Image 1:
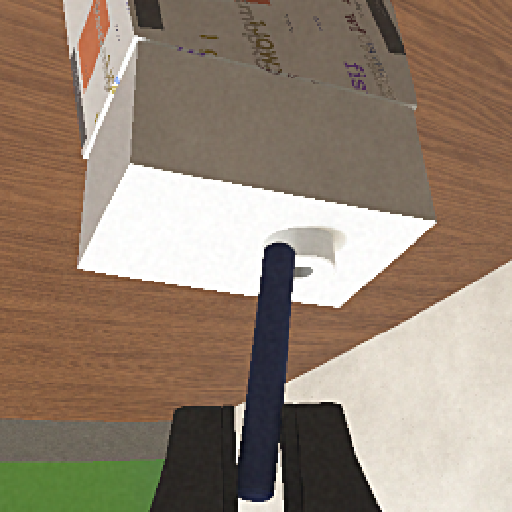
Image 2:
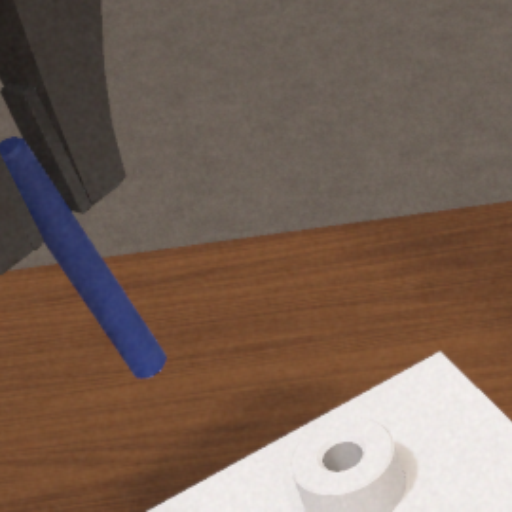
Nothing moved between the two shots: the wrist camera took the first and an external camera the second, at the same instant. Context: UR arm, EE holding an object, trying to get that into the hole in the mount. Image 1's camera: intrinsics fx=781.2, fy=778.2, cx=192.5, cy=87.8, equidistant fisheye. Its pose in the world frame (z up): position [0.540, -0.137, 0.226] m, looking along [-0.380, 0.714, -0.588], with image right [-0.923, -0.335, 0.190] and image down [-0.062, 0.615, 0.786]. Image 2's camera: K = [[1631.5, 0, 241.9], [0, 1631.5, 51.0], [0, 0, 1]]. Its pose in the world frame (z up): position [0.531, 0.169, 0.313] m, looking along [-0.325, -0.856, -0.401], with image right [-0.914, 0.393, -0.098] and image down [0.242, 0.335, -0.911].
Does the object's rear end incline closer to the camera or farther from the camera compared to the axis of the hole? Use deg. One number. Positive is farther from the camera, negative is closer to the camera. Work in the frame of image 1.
-6

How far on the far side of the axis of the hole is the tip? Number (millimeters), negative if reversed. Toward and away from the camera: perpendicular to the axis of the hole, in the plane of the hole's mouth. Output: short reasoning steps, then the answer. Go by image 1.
Image 1: tip at (279, 249), hole at (300, 274)
Image 2: tip at (151, 367), hole at (341, 453)
Let g be the gap along the axis, d the offset away from image 1's camera, and s the offset to the right in image 1
s ≈ -3.5 mm
In image 1 it looks -4.5 mm out along the axis: 0.89 g + 0.45 d + 0.01 s = -4.5
In image 2 it looks 21.0 mm out along the axis: 0.75 g - 0.49 d + 0.44 s = 21.0
Solving: g = 10.3 mm, d = -30.3 mm
Answer: -30.3

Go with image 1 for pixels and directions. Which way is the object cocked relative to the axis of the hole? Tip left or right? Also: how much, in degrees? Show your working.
Tip at (279, 249)
30 mm back along its center line: (263, 410)
If it were straight, that would be at (290, 416)
The difference has a component of 25.9 px left
At about 6.58 px/mm, that's 25.9 / 6.58 = 3.9 mm
Its rear end leans asin(3.9 / 30) = 7° that way, so its tip points right
Answer: Right, 7 degrees

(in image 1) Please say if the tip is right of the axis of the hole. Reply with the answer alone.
No

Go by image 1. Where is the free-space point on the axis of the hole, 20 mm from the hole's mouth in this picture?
(307, 362)

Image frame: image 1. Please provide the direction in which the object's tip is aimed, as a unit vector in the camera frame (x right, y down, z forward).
[0.14, -0.69, 0.71]

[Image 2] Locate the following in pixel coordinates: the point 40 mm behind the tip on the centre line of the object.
(19, 170)

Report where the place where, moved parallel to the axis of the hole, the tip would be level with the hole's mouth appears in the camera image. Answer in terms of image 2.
(171, 417)

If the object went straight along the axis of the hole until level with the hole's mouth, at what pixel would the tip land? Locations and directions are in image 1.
(276, 200)
